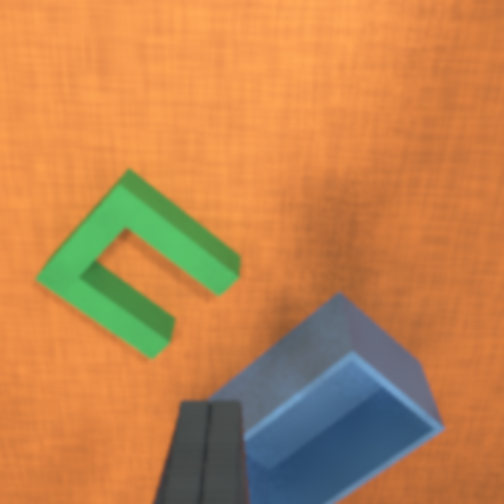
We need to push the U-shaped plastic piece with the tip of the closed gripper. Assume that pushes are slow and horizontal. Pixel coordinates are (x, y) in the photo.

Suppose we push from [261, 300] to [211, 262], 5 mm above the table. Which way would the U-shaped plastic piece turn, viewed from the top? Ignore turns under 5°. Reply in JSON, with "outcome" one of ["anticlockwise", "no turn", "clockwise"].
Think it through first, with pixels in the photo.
In the photo, it goes mostly left.
The center of mass is at [131, 260]. Projected to the push's height, it's at [134, 254].
The push's line passes above the center of mass.
Pushing left, above the center of mass, turns it counterclockwise.
Answer: {"outcome": "anticlockwise"}
